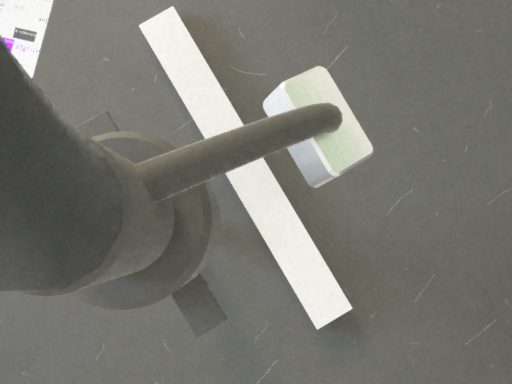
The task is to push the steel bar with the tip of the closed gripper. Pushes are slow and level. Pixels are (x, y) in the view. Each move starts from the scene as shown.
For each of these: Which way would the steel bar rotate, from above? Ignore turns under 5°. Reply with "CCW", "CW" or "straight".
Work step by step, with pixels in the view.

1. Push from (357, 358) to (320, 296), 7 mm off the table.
Center of mass: (243, 165)
The line of the push goes through the center of mass.
That leaves almost no lever to turn it.
Answer: straight

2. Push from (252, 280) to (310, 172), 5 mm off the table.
Center of mass: (243, 165)
Looking along the push, its line passes 46 mm right of the center of mass.
Pushing on the right turns it counterclockwise.
Answer: CCW

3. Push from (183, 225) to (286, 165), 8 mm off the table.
Center of mass: (243, 165)
Looking along the push, its line passes 16 mm right of the center of mass.
Pushing on the right turns it counterclockwise.
Answer: CCW

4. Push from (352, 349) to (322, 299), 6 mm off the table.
Center of mass: (243, 165)
The line of the push goes through the center of mass.
That leaves almost no lever to turn it.
Answer: straight

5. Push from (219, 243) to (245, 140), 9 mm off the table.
Center of mass: (243, 165)
Looking along the push, its line passes 3 mm left of the center of mass.
That leaves almost no lever to turn it.
Answer: straight
